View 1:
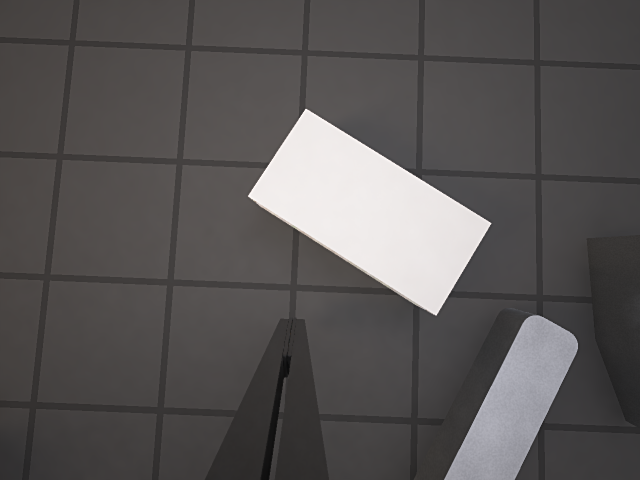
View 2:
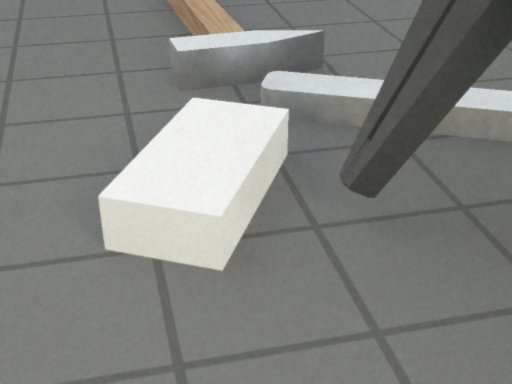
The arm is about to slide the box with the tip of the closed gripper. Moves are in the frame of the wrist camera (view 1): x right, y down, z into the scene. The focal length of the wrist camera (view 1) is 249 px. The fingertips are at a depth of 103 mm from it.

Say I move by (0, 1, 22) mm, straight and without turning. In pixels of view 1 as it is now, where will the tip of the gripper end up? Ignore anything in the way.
(297, 314)

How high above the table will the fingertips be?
-9 mm

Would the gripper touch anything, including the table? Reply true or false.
true
